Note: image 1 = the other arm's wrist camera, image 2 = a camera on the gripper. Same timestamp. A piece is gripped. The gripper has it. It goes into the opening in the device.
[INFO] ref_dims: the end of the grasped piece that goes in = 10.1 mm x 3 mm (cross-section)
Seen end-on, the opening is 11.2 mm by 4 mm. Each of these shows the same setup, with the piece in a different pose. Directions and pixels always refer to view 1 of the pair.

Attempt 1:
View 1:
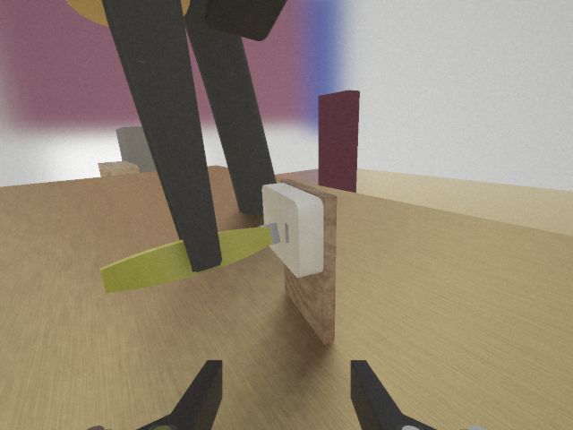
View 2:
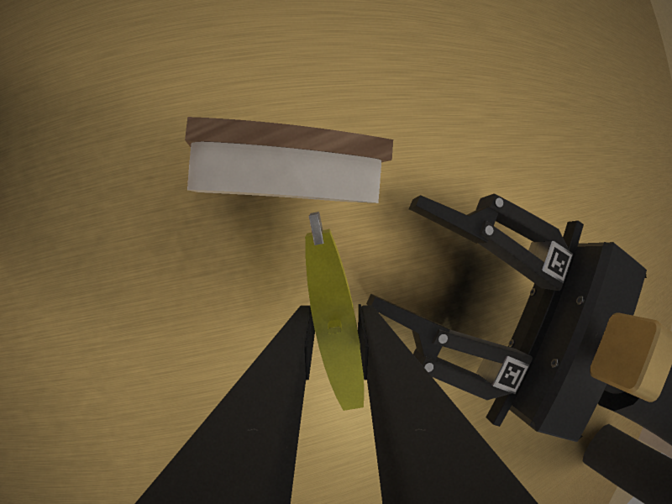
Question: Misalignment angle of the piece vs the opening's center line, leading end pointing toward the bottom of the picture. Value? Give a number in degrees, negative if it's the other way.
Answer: -4.9
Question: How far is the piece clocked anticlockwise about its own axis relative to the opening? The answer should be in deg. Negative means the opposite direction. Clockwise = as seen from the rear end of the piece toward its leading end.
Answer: +17.1
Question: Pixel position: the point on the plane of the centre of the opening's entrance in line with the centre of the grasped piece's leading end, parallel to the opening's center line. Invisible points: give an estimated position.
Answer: (286, 230)
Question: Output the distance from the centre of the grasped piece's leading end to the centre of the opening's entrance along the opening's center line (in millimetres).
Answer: 4.9 mm

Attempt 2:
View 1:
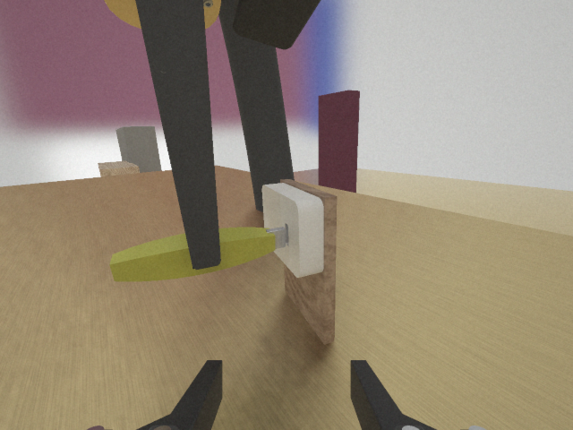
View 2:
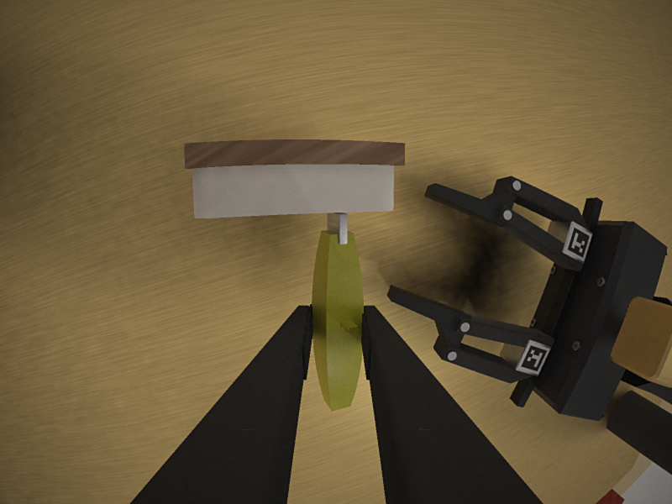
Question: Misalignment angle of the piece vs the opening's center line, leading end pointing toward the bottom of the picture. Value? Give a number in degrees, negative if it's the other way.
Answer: -0.1
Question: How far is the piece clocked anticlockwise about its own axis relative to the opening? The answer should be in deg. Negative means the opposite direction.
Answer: -8.5
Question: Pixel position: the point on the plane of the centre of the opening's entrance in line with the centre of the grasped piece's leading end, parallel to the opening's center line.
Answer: (288, 236)
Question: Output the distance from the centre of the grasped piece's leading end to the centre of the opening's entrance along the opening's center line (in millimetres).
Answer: 2.2 mm
